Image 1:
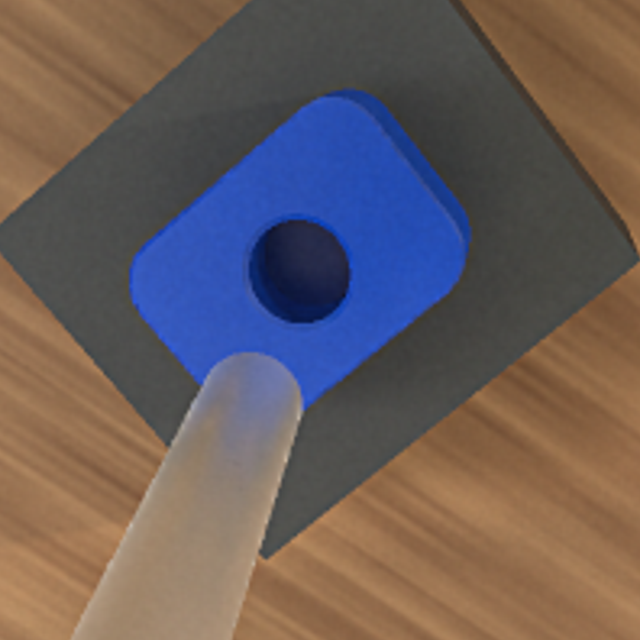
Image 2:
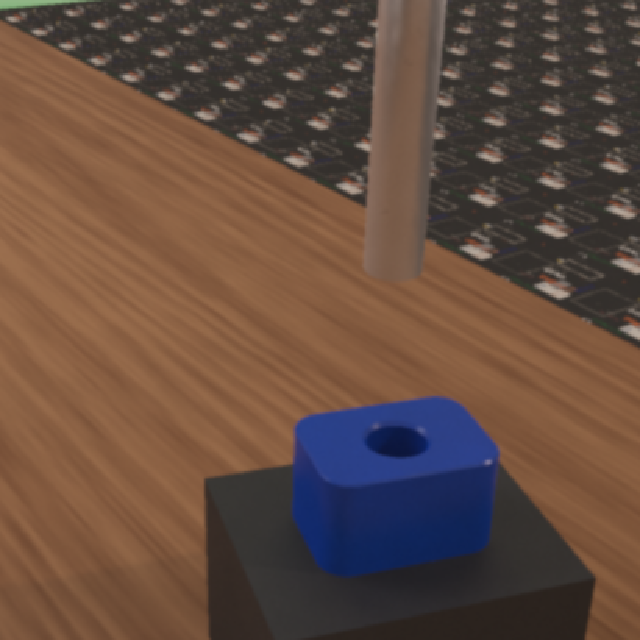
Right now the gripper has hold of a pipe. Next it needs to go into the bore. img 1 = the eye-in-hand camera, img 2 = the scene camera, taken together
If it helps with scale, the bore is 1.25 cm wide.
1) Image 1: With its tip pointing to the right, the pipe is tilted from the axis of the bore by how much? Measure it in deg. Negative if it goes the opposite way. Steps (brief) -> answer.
Tip at (251, 402)
50 mm back along its center line: (189, 554)
If it were straight, that would be at (171, 519)
The difference has a component of 15.7 px to the right
At about 12.23 px/mm, that's 15.7 / 12.23 = 1.3 mm
Its tail end leans asin(1.3 / 50) = 1° that way, so its tip points to the left
=> -1

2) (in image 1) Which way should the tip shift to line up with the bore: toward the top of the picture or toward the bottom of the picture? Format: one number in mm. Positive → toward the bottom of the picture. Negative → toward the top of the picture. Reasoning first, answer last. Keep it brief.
Tip at (251, 402), bore at (298, 273)
Gap along the axis ≈ 40.6 mm
Pushed straight in, it lands at (294, 340)
Its miss has a component of 67.5 px toward the bottom of the picture
Scale that way ≈ 8.28 px/mm
Offset = 67.5 / 8.28 = 8.2 mm
=> -8.2

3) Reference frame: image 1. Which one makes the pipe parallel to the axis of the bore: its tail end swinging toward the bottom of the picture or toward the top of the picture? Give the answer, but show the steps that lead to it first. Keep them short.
Tip at (251, 402)
50 mm back along its center line: (189, 554)
If it were straight, that would be at (171, 519)
The difference has a component of 35.1 px toward the bottom of the picture
At about 11.98 px/mm, that's 35.1 / 11.98 = 2.9 mm
Its tail end leans asin(2.9 / 50) = 3° that way, so its tip points toward the top of the picture
=> Up
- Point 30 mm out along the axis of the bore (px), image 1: (268, 308)
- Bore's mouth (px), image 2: (397, 438)
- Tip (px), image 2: (392, 267)
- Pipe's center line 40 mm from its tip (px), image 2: (409, 44)
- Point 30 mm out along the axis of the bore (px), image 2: (406, 304)
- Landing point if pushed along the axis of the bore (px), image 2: (380, 458)
